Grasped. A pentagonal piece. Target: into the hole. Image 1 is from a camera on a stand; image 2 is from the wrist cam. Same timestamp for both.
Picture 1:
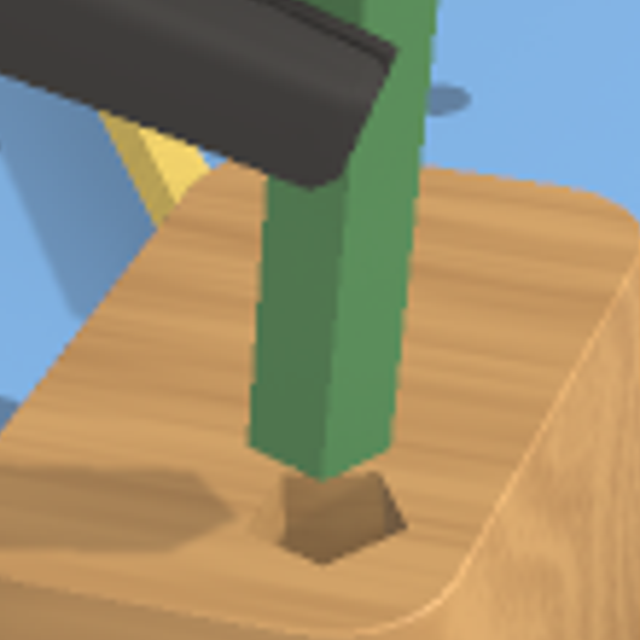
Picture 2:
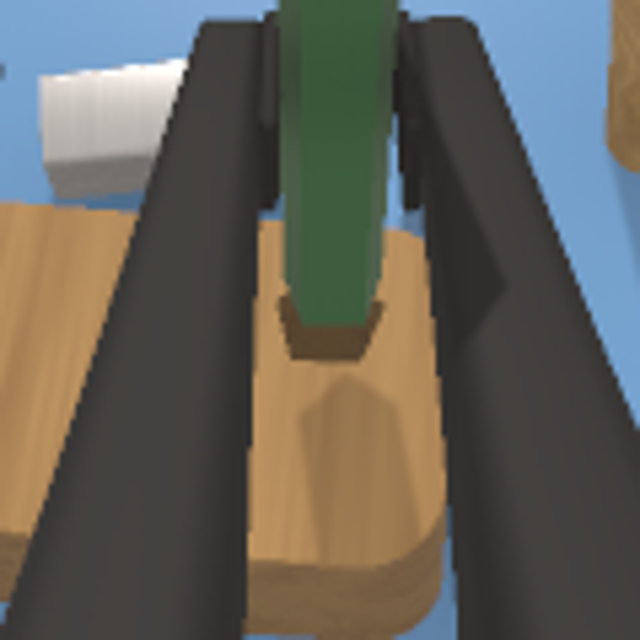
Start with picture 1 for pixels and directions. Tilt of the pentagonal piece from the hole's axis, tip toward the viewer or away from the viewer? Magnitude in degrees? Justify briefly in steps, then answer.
Tip at x=317, y=434
20 mm back along its center line: x=335, y=235
If it were straight, that would be at x=301, y=218
The difference has a component of 15.5 px toward the viewer
At about 6.98 px/mm, that's 15.5 / 6.98 = 2.2 mm
Its tail end leans asin(2.2 / 20) = 6° that way, so its tip points away from the viewer
Answer: away, 6 degrees
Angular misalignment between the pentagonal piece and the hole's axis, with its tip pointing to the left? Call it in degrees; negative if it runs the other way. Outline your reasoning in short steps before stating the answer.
Tip at x=317, y=434
20 mm back along its center line: x=335, y=235
If it were straight, that would be at x=301, y=218
The difference has a component of 32.5 px to the right
At about 13.27 px/mm, that's 32.5 / 13.27 = 2.4 mm
Its tail end leans asin(2.4 / 20) = 7° that way, so its tip points to the left
Answer: 7
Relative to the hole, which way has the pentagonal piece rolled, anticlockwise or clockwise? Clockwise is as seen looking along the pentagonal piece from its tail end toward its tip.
anticlockwise
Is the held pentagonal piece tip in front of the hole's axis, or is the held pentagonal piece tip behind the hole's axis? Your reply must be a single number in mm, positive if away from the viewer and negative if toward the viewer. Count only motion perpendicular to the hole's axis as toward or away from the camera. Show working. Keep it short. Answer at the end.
Picture 1: tip at x=317, y=434, hole at x=327, y=514
Picture 2: tip at x=332, y=290, hole at x=329, y=319
Let g be the gap along the axis, d the offset away from picture 1's camera, and s the offset to the right in picture 1
s ≈ -0.3 mm
In picture 1 it looks 6.3 mm out along the axis: 0.81 g + 0.59 d = 6.3
In picture 2 it looks 0.8 mm across the axis (right is positive): -0.98 d - 0.2 s = 0.8
Solving: g = 8.3 mm, d = -0.8 mm
Answer: -0.8
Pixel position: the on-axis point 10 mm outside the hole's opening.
x=319, y=412
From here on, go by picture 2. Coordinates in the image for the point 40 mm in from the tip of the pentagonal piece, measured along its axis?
x=337, y=60
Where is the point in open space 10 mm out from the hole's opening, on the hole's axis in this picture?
x=324, y=285
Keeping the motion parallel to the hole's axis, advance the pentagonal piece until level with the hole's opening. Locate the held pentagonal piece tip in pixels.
x=336, y=318
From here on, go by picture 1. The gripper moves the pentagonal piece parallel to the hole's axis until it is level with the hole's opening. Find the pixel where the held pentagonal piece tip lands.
x=324, y=520
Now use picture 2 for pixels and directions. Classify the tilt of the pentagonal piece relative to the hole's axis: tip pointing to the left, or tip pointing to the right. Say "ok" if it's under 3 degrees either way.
left
